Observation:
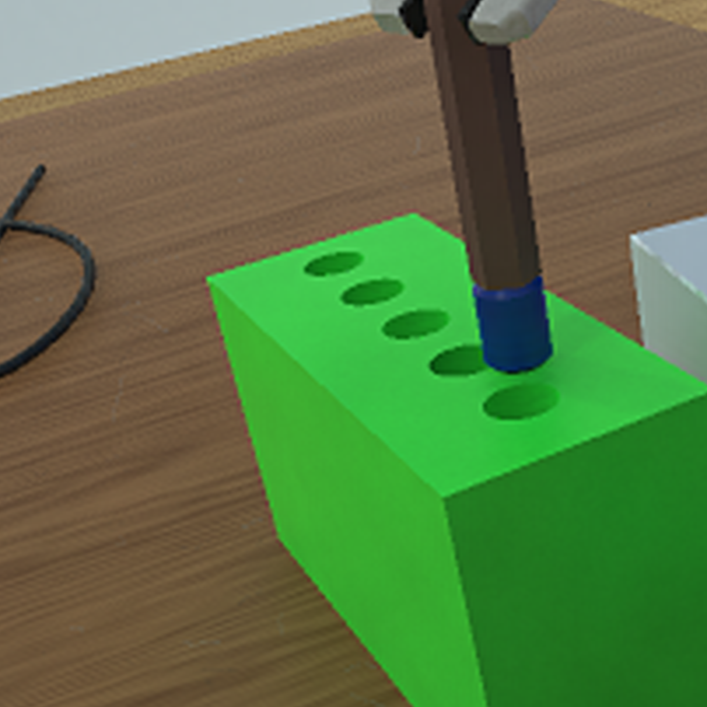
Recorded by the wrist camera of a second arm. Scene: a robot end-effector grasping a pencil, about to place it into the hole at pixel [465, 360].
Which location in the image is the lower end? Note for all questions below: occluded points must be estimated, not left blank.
(519, 361)

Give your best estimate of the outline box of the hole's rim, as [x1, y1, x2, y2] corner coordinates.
[428, 344, 501, 376]

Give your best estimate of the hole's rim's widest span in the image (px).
74 px

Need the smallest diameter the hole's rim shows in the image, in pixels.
30 px

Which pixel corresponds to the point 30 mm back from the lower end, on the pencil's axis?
(483, 130)

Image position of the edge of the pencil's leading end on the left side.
(493, 366)

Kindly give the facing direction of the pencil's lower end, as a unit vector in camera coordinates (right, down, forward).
[0.11, 0.87, 0.48]

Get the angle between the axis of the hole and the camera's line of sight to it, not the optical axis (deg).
66°

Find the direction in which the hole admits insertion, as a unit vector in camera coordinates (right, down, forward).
[0.13, 0.88, 0.46]

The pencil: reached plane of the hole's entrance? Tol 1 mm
yes

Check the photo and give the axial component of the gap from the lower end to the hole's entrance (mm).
0.2 mm

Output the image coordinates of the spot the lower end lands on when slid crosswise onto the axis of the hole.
(465, 358)

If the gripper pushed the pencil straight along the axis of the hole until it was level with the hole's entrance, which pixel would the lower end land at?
(519, 363)

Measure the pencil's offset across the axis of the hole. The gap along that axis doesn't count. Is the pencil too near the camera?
Yes

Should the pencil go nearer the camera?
No

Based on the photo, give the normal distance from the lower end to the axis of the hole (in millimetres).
7.7 mm
